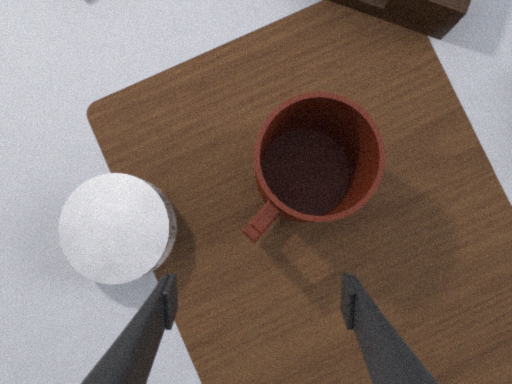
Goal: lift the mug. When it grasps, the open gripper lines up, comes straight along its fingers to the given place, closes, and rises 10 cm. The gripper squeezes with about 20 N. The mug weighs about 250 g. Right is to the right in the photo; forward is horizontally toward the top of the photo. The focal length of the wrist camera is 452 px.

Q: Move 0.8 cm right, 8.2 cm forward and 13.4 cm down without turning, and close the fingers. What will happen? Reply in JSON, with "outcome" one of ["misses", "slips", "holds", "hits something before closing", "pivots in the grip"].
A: {"outcome": "holds"}

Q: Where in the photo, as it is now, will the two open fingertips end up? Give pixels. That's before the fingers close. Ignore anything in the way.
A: [226, 138] and [315, 138]

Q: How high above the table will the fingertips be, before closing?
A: 7.9 cm

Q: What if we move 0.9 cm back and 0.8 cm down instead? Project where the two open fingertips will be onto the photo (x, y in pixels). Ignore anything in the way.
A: [181, 311] and [337, 311]

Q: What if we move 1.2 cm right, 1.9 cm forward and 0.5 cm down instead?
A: [212, 239] and [370, 239]
